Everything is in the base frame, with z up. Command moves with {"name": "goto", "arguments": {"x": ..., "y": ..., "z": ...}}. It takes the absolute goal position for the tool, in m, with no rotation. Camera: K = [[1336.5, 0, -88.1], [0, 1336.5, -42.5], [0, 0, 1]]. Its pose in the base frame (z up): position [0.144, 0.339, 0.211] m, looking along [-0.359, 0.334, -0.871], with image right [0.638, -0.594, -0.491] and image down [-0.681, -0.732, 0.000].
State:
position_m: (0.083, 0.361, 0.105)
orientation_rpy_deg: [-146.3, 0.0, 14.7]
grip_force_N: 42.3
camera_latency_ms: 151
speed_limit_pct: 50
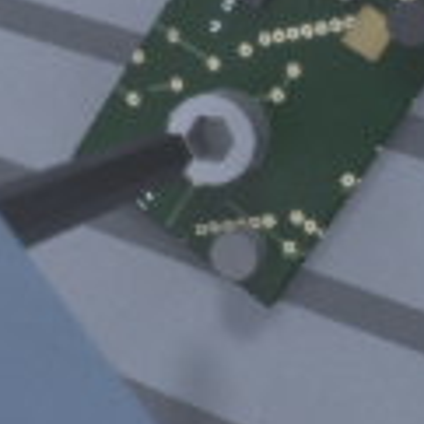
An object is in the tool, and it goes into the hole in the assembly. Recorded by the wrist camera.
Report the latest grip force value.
42.3 N
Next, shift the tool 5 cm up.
{"name": "goto", "arguments": {"x": 0.083, "y": 0.361, "z": 0.155}}
